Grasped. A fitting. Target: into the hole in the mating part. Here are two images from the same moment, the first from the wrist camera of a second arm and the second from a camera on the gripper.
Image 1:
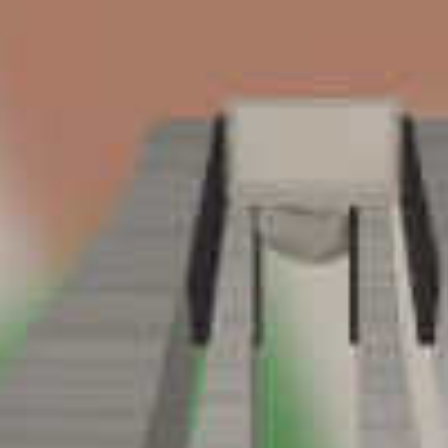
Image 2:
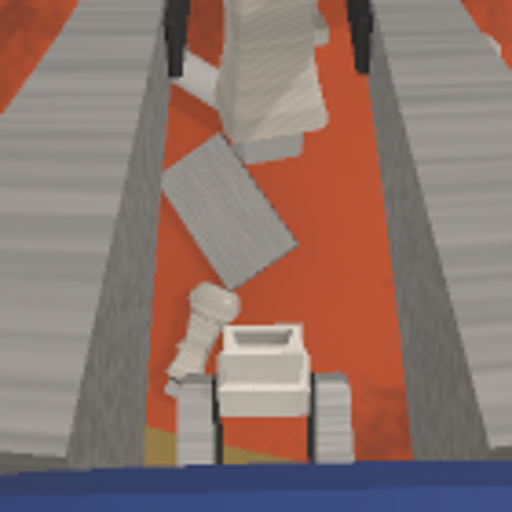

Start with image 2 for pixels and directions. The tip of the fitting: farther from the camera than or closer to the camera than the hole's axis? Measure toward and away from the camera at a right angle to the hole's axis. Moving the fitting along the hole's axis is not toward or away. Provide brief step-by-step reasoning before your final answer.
Leading end at (270, 153), hole at (262, 338)
Gap along the axis ≈ 45.8 mm
Pushed straight in, it lands at (272, 322)
Its miss has a component of 15.0 px farther from the camera
Scale that way ≈ 4.23 px/mm
Offset = 15.0 / 4.23 = 3.5 mm
=> farther

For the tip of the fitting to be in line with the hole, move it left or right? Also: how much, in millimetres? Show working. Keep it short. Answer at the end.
Leading end at (270, 153), hole at (262, 338)
Gap along the axis ≈ 45.8 mm
Pushed straight in, it lands at (272, 322)
Its miss has a component of 10.3 px right
Scale that way ≈ 5.28 px/mm
Offset = 10.3 / 5.28 = 2.0 mm
=> left, 2.0 mm

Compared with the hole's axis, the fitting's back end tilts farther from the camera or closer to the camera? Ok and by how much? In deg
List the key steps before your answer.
If it were straight, the fitting would be seen about 46° from end-on
It's seen about 46° from end-on
Its back end leans 46 - 46 = 0°
=> 0°

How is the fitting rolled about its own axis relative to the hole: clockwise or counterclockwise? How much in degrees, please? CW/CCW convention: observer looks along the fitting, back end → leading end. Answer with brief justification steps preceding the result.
Across its leading end, its midline runs from (238, 159) to (302, 148)
Matched to the hole, that would run from (237, 154) to (304, 153)
So it's rolled about 12° counterclockwise
=> counterclockwise, 12°
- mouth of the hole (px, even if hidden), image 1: (313, 178)
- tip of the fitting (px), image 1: (302, 198)
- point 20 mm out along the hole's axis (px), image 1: (313, 199)
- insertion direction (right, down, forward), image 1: [0.00, -0.15, -0.99]
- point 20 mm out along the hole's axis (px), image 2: (260, 274)
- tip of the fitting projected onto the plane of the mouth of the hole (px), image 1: (298, 150)
